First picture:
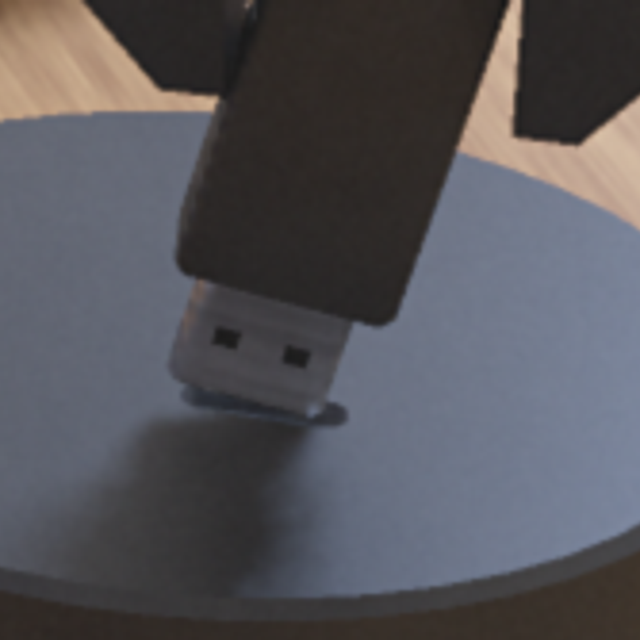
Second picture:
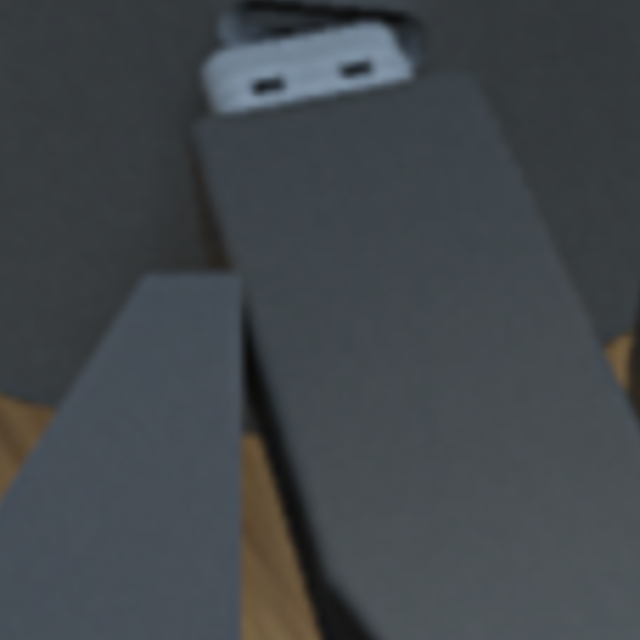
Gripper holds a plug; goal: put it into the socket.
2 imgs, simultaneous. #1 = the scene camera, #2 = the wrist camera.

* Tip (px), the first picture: (243, 390)
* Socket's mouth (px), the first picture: (264, 405)
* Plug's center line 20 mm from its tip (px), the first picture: (362, 50)
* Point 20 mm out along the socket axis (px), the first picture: (297, 45)
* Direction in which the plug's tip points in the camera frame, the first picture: [-0.20, 0.78, 0.60]
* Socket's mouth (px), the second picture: (324, 35)
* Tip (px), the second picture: (297, 59)
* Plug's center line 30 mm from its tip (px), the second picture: (488, 554)
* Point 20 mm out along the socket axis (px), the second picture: (322, 329)
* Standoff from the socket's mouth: 0.10 cm
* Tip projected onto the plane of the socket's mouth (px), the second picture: (298, 46)
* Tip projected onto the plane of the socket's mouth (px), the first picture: (241, 407)
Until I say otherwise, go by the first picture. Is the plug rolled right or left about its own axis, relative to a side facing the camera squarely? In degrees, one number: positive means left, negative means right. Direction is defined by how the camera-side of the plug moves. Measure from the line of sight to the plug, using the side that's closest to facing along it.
-7
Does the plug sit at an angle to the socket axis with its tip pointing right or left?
Left
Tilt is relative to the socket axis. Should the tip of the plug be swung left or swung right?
It should be swung right.
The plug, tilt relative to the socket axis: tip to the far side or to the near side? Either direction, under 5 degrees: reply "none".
none
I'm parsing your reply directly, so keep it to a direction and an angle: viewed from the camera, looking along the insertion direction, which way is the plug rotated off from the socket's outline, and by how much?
counterclockwise 11°
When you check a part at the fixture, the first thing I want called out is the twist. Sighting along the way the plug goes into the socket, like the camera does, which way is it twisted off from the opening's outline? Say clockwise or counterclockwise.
counterclockwise
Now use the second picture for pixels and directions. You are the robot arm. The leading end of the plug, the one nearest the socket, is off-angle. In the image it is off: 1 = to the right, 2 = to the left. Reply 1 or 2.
2
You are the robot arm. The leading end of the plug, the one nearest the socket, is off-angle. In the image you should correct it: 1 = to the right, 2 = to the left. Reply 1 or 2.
1
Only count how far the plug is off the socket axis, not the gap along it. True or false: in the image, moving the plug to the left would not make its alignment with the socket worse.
False
